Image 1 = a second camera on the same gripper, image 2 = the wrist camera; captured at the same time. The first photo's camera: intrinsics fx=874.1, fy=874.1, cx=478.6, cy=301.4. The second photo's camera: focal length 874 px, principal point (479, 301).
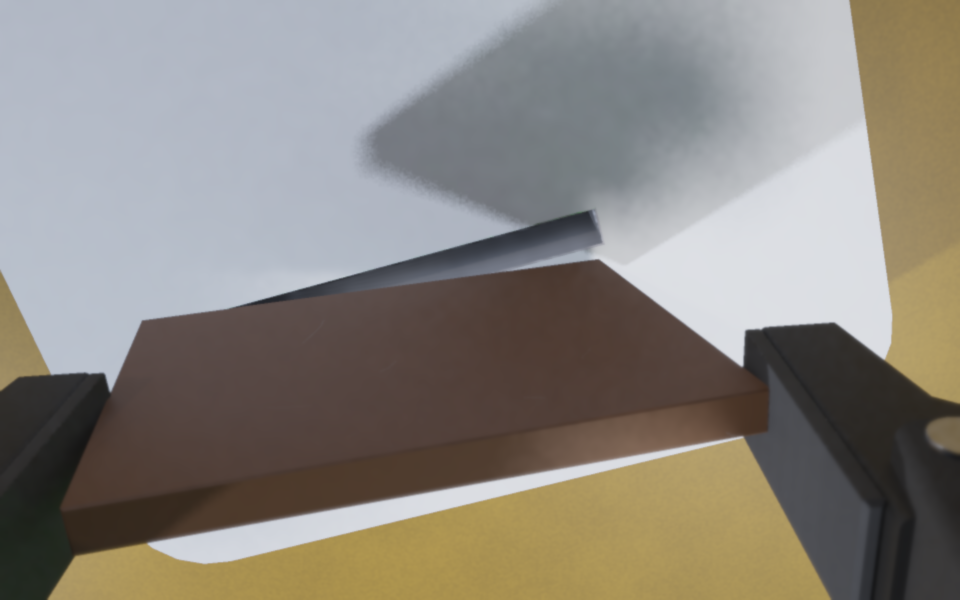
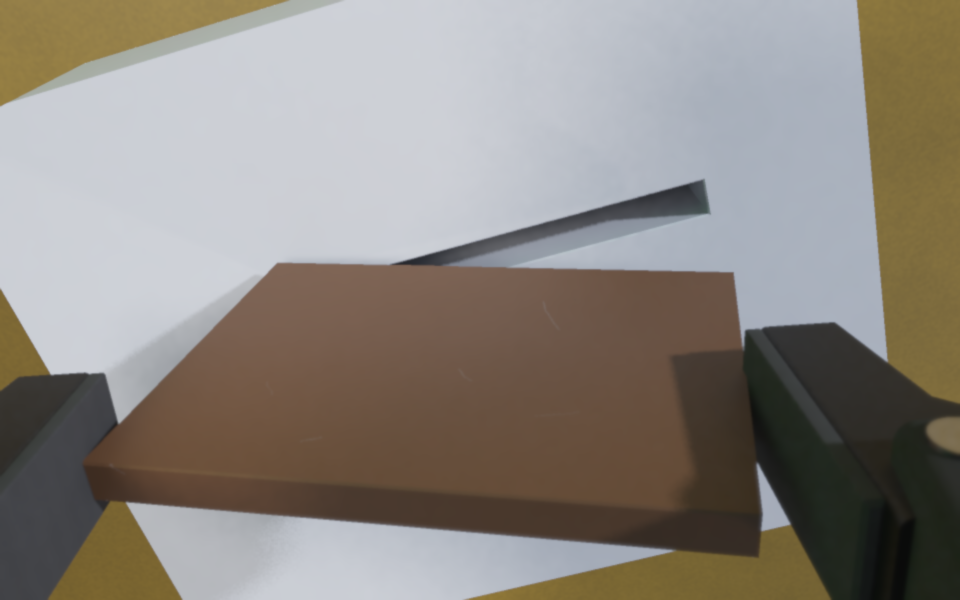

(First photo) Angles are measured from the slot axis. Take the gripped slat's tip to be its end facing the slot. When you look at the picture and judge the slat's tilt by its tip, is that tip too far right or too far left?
The tip is too far left.
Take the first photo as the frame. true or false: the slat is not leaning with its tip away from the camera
false
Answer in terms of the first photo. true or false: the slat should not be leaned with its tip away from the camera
true
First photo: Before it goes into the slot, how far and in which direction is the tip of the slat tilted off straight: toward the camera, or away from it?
6° away from the camera
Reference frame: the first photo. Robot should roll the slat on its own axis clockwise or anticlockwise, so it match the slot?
anticlockwise
